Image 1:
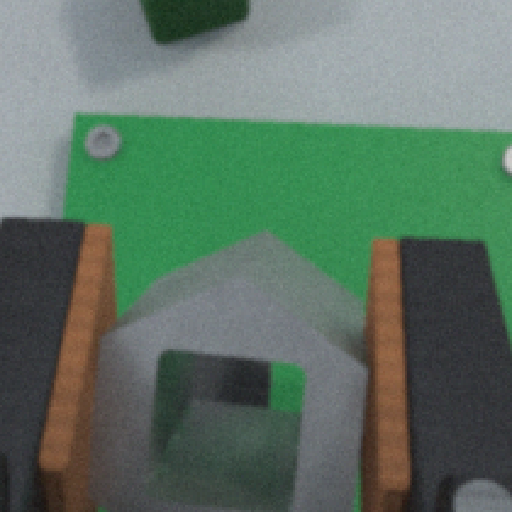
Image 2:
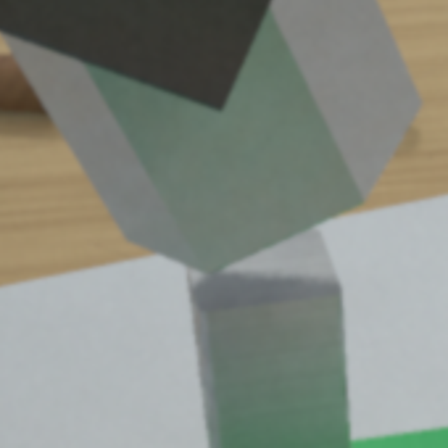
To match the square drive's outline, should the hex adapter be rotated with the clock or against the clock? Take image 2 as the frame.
against

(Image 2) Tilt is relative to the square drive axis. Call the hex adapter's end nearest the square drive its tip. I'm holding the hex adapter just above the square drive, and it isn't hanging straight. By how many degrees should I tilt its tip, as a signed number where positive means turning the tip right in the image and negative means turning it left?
-21.6°

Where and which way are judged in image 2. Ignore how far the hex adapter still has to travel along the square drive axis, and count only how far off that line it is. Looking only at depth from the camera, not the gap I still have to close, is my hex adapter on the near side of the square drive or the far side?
It's on the near side.

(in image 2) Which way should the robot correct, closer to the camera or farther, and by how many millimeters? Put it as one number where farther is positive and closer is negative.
+4.2 mm

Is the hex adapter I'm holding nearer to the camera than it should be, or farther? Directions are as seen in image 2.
It's nearer than it should be.

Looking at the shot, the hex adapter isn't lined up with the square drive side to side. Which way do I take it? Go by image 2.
Left

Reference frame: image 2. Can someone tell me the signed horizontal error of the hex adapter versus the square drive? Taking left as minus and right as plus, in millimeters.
+1.8 mm

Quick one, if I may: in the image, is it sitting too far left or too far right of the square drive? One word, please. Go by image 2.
right
